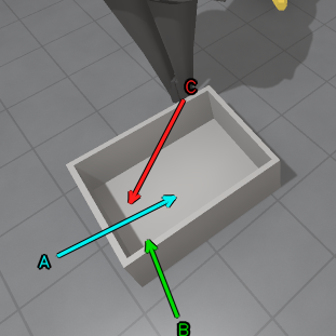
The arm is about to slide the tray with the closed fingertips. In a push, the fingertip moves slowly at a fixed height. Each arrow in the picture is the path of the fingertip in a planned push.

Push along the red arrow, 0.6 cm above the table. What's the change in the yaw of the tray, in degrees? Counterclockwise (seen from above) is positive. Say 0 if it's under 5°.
22

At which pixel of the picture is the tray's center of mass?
(180, 180)

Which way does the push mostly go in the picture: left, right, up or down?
down

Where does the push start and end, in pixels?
From (183, 100) to (130, 201)
